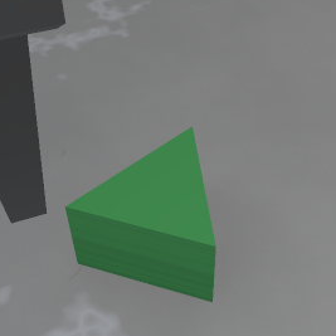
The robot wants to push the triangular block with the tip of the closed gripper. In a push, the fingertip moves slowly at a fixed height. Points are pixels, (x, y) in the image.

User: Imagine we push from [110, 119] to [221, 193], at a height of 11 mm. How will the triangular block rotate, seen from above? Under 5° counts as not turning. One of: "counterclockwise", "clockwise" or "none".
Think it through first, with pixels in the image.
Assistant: In the image, it goes mostly right.
The center of mass is at [159, 218].
The push's line passes above the center of mass.
Pushing right, above the center of mass, turns it clockwise.
Answer: clockwise
